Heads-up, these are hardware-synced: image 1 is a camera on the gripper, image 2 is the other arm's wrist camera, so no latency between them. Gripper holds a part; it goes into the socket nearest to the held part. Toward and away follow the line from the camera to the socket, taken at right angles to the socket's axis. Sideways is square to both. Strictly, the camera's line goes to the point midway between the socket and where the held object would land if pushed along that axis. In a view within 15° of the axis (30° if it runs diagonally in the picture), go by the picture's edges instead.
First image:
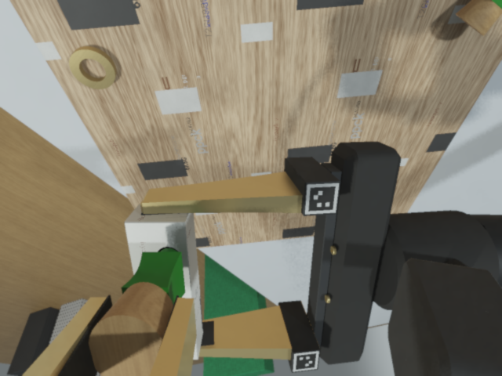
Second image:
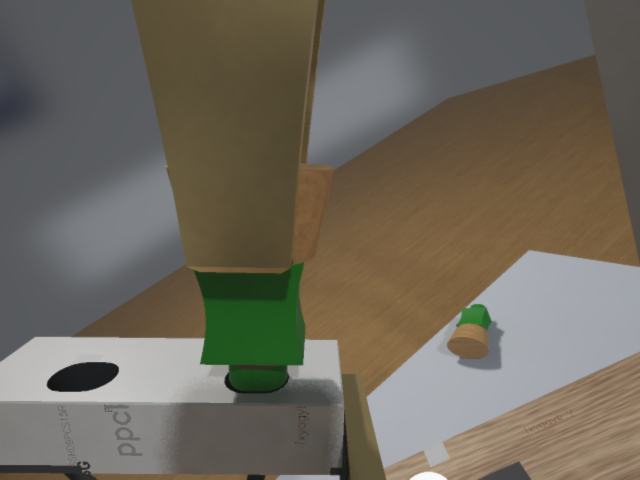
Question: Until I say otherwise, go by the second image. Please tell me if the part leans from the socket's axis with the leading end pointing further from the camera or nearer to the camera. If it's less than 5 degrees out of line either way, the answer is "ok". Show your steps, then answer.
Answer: If it were straight, the part would be seen about 54° from end-on
It's seen about 54° from end-on
Its rear end leans 54 - 54 = 0°
Answer: ok
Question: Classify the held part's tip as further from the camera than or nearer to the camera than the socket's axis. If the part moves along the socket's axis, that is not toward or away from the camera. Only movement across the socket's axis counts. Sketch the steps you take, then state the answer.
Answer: The second image: leading end at (258, 378), socket at (256, 377)
The first image: leading end at (170, 259), socket at (169, 260)
Let g be the gap along the axis, d the offset away from the second image's camera, and s the offset to the right in the second image
s ≈ 0.4 mm
In the second image it looks -0.2 mm out along the axis: 0.81 g + 0.58 d = -0.2
In the first image it looks 0.3 mm across the axis (right is positive): -0.82 d - 0.57 s = 0.3
Solving: g = 0.2 mm, d = -0.6 mm
Answer: nearer
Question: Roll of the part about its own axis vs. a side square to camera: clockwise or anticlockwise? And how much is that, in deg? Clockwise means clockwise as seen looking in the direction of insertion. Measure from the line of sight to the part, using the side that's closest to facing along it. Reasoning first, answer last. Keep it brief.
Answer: Across its leading end, its midline runs from (231, 378) to (285, 378)
Square to the camera, that would run from (231, 381) to (285, 376)
So it's rolled about 10° clockwise
Answer: clockwise, 10 degrees
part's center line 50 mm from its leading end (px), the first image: (131, 352)
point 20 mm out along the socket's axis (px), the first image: (156, 289)
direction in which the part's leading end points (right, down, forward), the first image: [0.00, -0.37, 0.93]
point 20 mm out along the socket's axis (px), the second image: (254, 303)
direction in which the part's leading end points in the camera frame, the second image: [-0.02, 0.96, 0.27]
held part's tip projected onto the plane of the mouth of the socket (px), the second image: (258, 379)
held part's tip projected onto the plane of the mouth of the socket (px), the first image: (170, 259)
